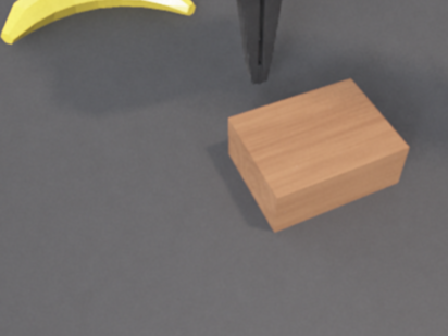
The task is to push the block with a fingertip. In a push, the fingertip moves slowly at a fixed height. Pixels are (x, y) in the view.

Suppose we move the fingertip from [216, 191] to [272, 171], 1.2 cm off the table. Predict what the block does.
It slides along with almost no turn.
